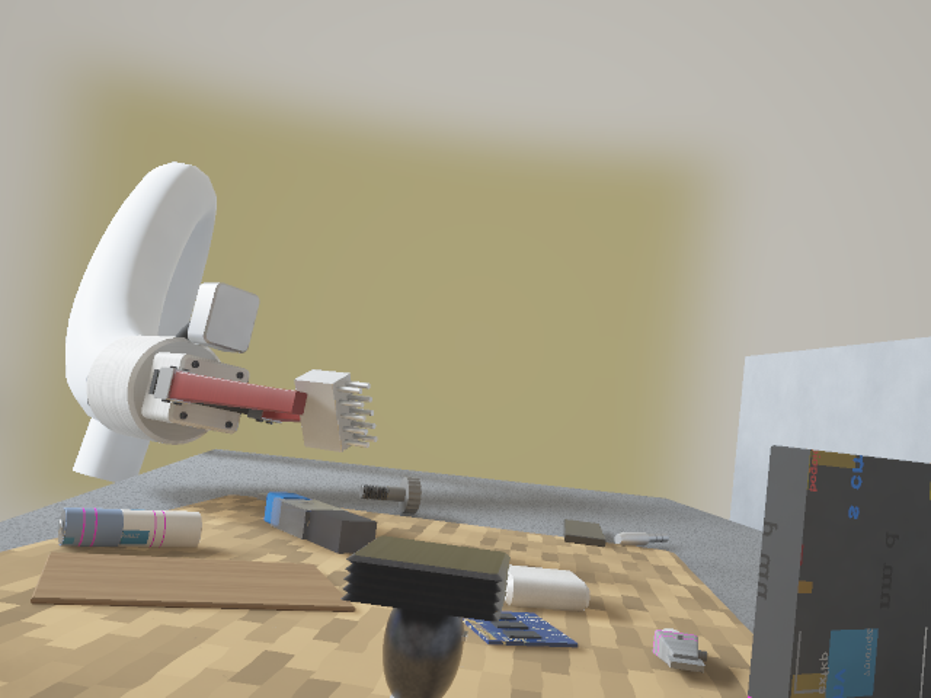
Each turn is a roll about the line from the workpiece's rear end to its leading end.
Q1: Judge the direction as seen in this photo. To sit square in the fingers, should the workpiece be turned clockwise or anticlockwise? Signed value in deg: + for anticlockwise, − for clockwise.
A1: -31
